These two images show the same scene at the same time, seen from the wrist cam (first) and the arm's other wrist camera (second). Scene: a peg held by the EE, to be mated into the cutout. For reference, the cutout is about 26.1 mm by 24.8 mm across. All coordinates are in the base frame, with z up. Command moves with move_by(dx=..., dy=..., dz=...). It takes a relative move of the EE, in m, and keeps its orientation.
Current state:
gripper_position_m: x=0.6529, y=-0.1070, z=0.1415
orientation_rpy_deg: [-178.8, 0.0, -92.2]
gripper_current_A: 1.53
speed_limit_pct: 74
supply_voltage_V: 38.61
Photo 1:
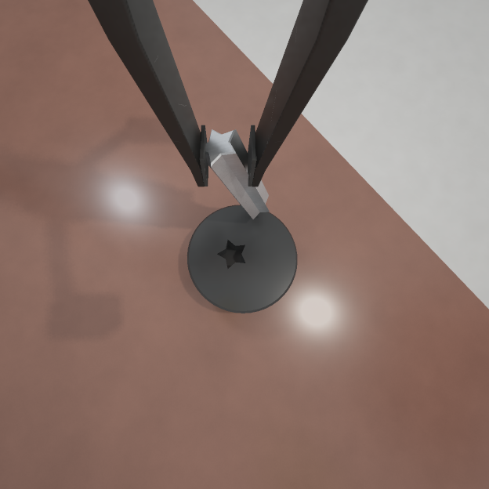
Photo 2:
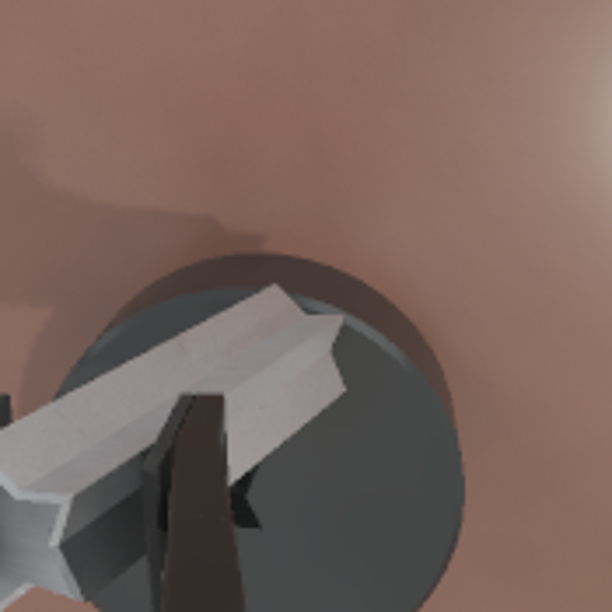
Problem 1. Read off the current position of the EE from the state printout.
x=0.6529, y=-0.1070, z=0.1415
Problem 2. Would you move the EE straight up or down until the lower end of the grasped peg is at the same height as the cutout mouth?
move_by(dx=0.0000, dy=0.0000, dz=-0.0130)
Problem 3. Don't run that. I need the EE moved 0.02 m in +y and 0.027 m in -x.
move_by(dx=-0.0270, dy=0.0200, dz=0.0000)
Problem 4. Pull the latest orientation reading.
[-178.8, 0.0, -92.2]
